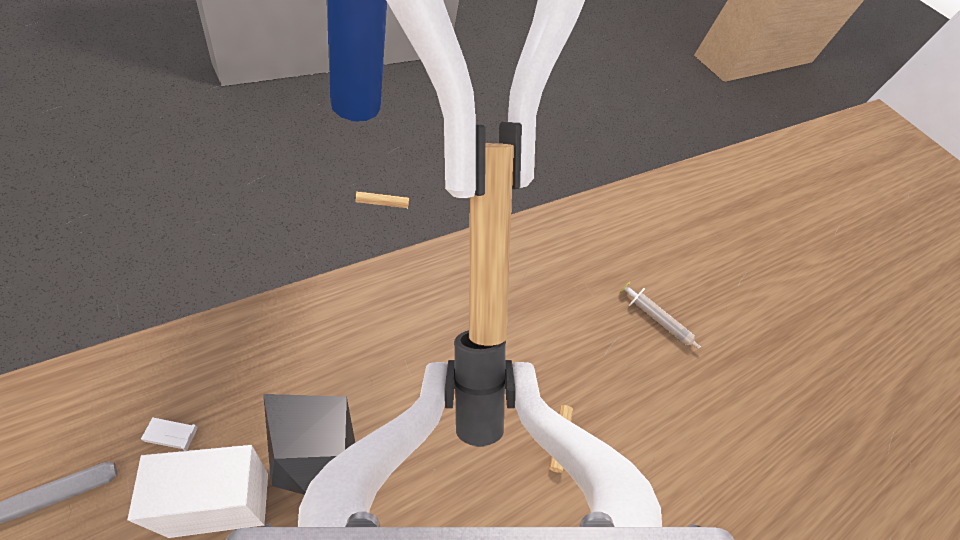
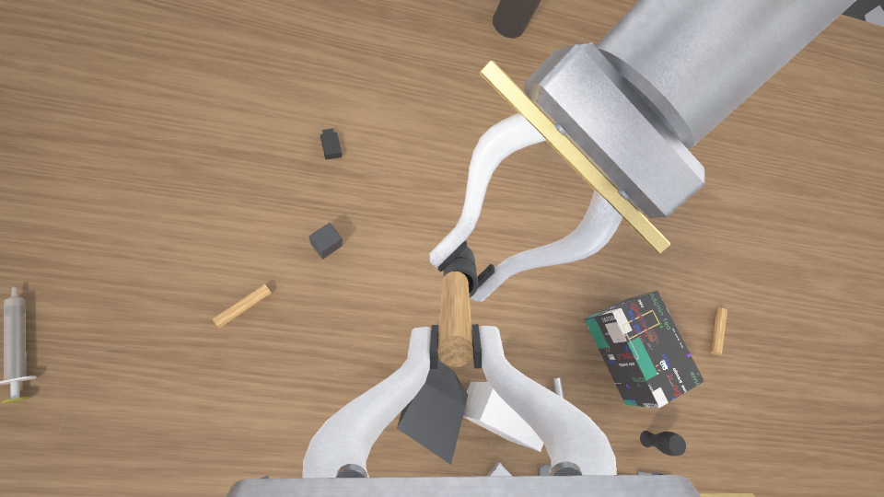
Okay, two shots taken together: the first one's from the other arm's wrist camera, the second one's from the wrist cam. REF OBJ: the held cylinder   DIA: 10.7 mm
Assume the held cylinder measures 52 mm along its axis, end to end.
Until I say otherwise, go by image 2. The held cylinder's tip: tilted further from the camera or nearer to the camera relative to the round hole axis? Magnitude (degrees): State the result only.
1° further
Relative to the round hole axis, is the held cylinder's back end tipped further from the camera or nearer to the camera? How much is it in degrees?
1° nearer
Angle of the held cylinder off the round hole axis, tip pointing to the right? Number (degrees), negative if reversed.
0
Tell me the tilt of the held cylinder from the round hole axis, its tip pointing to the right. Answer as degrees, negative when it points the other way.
0
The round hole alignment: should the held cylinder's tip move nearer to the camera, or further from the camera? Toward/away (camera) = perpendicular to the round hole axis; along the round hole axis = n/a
further
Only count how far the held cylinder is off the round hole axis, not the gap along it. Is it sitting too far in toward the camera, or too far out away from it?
Too far in toward the camera
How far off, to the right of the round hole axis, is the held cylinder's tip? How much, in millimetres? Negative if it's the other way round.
-2
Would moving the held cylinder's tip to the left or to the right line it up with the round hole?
right
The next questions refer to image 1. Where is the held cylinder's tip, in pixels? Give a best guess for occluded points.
(487, 336)
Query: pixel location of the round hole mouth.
(480, 339)
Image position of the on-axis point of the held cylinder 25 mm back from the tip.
(489, 251)
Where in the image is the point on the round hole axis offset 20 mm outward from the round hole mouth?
(480, 272)
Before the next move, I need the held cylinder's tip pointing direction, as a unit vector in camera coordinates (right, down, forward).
[-0.01, 0.94, 0.34]
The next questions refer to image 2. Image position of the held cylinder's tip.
(455, 283)
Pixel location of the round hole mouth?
(460, 284)
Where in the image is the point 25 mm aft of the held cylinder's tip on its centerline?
(455, 310)
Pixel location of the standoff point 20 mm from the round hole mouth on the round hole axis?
(461, 306)
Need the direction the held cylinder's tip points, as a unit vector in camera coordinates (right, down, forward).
[0.03, -0.32, 0.95]
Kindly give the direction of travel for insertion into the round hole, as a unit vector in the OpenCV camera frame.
[0.02, -0.33, 0.95]
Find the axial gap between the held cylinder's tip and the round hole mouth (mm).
1
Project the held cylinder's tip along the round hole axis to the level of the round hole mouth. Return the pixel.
(455, 282)
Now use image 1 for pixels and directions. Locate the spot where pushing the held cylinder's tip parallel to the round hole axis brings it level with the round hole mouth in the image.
(487, 338)
